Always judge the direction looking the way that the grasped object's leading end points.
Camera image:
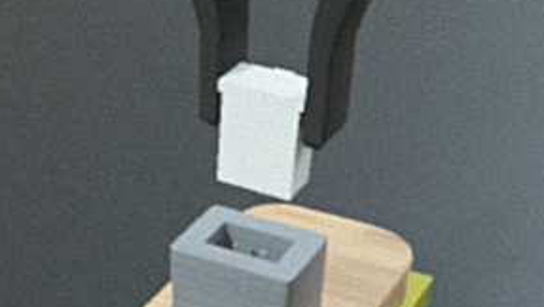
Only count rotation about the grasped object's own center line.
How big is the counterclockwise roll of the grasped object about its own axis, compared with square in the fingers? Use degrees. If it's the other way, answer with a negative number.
0
